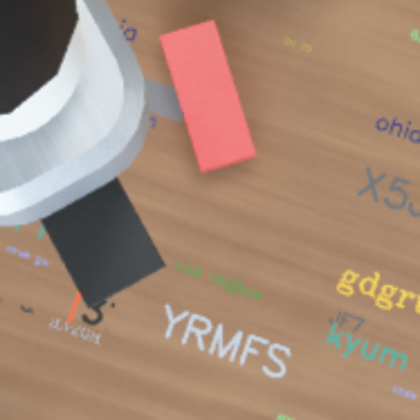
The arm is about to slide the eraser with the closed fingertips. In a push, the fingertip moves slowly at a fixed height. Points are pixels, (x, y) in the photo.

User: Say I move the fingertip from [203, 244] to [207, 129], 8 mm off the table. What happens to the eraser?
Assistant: It slides along with almost no turn.

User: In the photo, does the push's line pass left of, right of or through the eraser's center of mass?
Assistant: Through it

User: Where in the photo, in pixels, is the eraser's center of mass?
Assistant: [207, 96]

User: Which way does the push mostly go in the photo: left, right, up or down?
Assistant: up
